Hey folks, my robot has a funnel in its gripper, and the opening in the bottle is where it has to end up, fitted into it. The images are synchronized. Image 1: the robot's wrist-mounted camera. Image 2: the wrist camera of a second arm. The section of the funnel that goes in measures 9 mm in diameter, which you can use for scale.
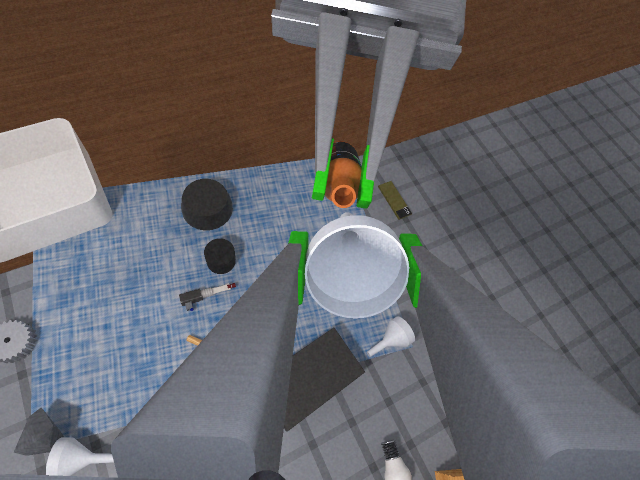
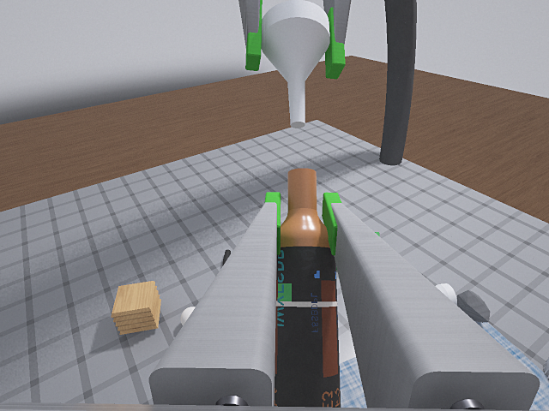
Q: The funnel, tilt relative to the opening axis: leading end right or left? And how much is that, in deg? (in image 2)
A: 1° right

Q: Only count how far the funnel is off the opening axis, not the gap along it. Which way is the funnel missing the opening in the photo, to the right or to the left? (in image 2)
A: It's missing it to the left.

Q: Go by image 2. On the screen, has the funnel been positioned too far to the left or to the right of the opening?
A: It has been positioned too far to the left.

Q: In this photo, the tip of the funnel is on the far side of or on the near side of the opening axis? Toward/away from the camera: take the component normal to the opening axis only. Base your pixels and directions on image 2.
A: far side

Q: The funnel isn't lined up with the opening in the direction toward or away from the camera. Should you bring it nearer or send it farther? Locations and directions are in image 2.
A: Nearer
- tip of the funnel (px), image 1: (347, 219)
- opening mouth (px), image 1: (343, 196)
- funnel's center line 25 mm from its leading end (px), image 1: (350, 239)
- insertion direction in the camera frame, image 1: [0.03, -0.38, 0.92]
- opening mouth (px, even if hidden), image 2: (302, 172)
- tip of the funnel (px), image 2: (297, 125)
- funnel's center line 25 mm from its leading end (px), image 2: (296, 80)
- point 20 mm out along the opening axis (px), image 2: (301, 133)
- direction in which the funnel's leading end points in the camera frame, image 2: [0.02, 0.97, -0.24]
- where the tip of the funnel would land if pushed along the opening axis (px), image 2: (298, 175)
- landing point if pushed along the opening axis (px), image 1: (345, 203)

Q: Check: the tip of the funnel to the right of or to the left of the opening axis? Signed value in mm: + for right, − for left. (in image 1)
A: 0.5
